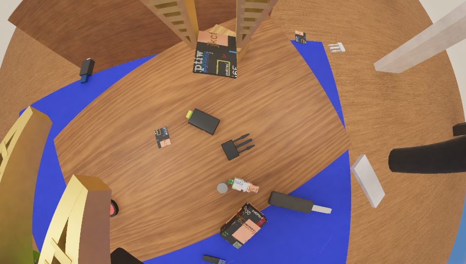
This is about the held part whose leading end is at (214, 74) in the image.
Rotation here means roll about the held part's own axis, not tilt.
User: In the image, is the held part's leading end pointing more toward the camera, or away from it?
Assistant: Toward
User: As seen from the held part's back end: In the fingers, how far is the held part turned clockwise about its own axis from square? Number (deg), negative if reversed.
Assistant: -16
